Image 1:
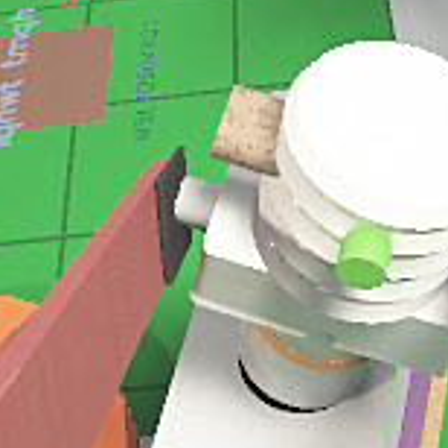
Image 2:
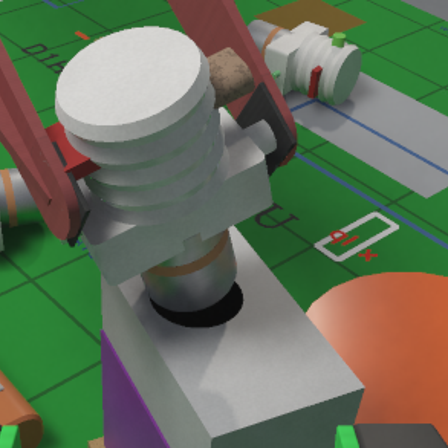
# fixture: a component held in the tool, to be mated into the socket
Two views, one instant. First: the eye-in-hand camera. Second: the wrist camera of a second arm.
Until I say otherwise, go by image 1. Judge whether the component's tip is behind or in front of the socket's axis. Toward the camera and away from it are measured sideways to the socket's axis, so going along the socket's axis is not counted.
In front

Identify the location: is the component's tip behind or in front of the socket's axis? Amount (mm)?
2.4 mm in front

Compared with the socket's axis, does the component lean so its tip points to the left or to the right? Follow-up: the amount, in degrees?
17° left
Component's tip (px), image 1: (302,350)
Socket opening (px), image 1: (304,354)
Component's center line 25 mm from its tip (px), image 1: (335,275)
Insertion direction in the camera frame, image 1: [0.00, 0.63, 0.78]
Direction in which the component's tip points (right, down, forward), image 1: [-0.31, 0.60, 0.74]
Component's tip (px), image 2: (191,276)
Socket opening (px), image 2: (196,295)
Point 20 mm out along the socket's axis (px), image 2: (201,234)
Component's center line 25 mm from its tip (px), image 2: (170,209)
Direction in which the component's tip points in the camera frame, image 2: [0.22, 0.54, 0.81]
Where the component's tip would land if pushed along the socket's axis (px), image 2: (190,291)
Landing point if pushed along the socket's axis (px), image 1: (305,365)
